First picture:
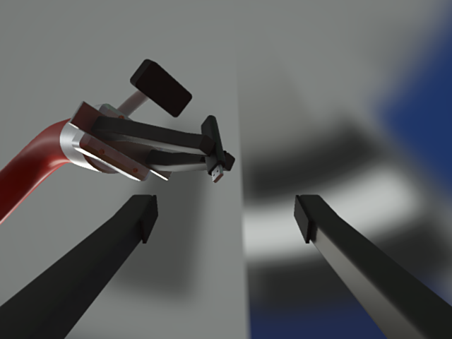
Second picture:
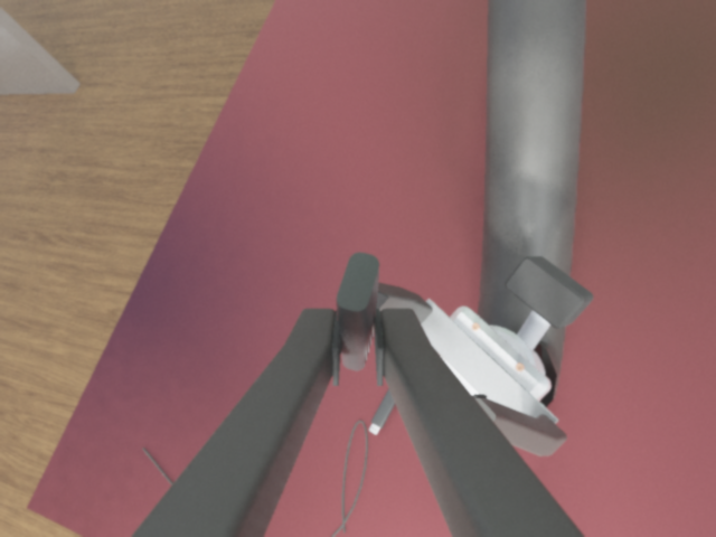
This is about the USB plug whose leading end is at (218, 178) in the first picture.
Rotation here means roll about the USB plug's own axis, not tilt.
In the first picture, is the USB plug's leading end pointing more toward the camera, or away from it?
Toward

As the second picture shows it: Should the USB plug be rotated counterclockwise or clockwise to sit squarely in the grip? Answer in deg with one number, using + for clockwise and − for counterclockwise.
-16

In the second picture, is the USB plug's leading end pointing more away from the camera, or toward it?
Away

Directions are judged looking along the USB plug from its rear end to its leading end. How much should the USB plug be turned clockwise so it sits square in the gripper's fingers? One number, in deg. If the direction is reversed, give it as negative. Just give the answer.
-16

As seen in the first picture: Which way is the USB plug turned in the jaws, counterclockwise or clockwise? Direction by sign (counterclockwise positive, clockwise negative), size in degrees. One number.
16

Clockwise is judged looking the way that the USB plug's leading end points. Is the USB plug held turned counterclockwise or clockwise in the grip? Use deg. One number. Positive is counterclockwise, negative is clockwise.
-16
